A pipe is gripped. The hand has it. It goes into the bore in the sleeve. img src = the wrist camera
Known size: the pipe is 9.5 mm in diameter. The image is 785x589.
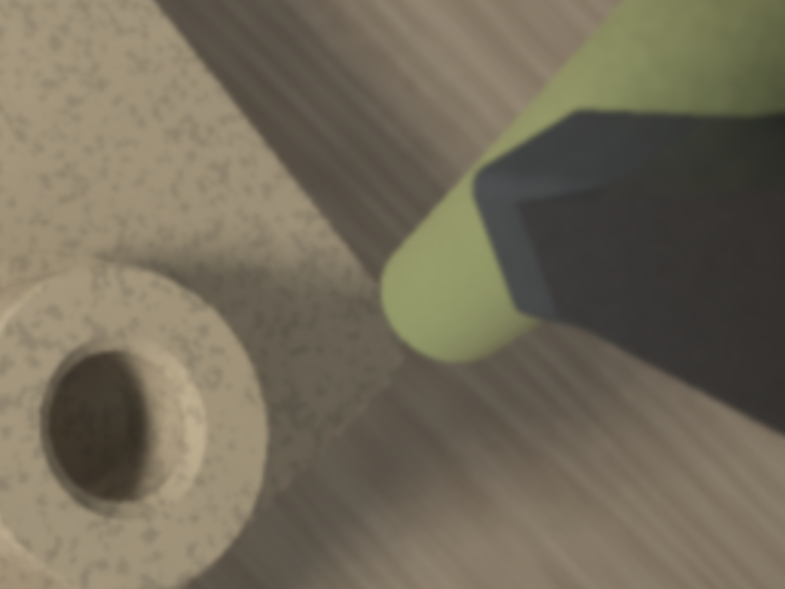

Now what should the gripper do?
Tilt the pipe's rear end 10° down in the image and 19° farther from the camera, pivoting on its tip. Shift the pipe 8.3 mm down in the image and 25.3 mm closer to the camera. Then push it straight in.
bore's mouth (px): (123, 425)
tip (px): (448, 297)
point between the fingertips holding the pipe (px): (682, 124)
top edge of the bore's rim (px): (117, 349)
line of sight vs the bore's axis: 23°
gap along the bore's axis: 2.9 mm
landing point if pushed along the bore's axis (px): (424, 299)
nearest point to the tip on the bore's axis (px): (140, 427)
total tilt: 22°
